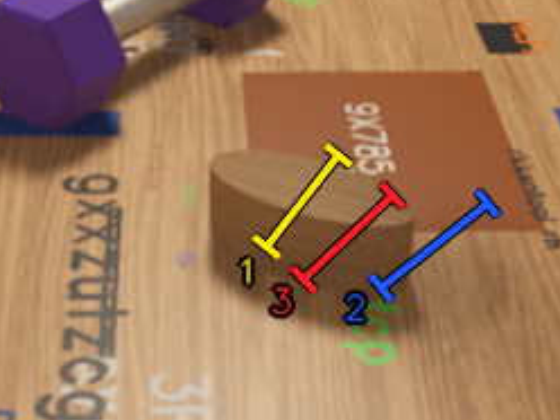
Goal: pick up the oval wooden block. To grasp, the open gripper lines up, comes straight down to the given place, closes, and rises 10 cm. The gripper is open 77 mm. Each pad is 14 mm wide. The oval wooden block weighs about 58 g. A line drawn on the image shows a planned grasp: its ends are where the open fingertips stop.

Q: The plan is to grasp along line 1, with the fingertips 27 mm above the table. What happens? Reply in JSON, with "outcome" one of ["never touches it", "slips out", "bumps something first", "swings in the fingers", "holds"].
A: {"outcome": "holds"}
